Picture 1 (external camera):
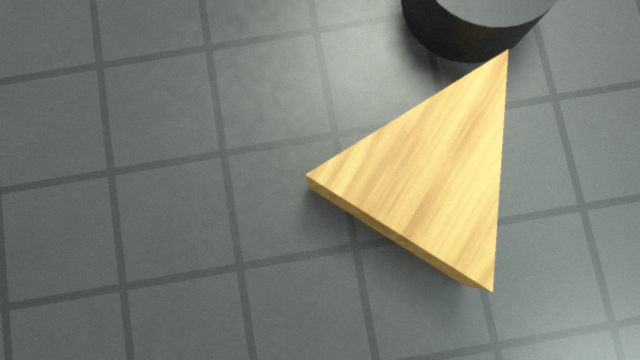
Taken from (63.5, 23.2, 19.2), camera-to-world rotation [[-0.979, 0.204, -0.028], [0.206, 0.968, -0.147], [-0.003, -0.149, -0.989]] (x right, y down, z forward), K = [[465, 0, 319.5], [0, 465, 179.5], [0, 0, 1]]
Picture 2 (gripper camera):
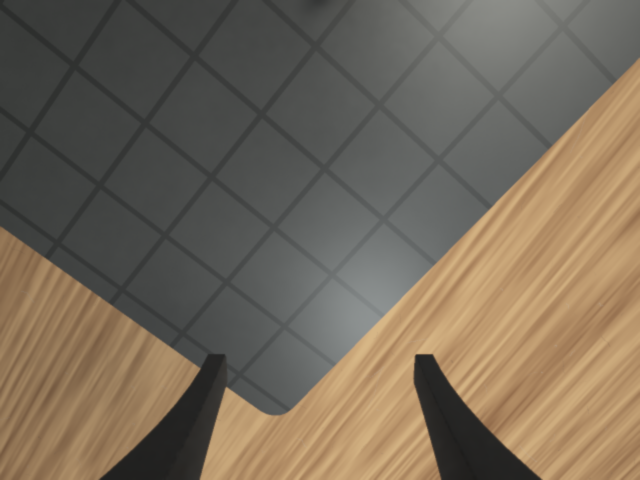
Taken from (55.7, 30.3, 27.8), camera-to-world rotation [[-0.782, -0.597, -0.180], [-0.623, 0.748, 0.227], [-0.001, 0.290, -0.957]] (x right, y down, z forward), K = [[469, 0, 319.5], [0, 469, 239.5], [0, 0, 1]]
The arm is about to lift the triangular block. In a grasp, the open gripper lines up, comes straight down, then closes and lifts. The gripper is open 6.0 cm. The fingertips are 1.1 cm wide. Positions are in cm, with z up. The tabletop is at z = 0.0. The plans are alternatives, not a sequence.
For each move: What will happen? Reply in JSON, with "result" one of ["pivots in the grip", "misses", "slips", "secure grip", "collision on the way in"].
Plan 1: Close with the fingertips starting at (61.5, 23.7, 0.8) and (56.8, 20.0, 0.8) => {"result": "collision on the way in"}
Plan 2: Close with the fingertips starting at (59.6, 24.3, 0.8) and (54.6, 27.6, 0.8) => {"result": "collision on the way in"}
